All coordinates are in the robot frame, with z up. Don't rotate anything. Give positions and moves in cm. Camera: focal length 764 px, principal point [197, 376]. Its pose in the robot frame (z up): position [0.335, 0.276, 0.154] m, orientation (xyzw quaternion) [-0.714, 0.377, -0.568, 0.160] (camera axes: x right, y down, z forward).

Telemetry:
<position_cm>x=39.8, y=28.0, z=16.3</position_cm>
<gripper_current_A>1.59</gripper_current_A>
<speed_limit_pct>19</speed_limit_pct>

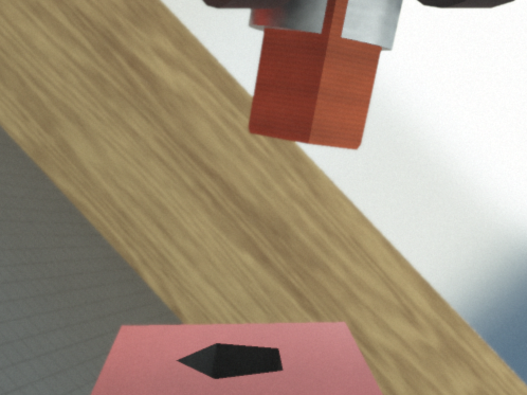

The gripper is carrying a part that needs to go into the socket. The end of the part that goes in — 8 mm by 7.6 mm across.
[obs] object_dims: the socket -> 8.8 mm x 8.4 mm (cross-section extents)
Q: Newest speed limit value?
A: 19%

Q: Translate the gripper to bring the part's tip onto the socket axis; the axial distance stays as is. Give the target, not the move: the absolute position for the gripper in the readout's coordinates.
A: x=39.8, y=28.4, z=15.9

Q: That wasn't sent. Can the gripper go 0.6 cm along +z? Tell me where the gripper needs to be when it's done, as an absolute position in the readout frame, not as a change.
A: x=39.8, y=28.0, z=16.9
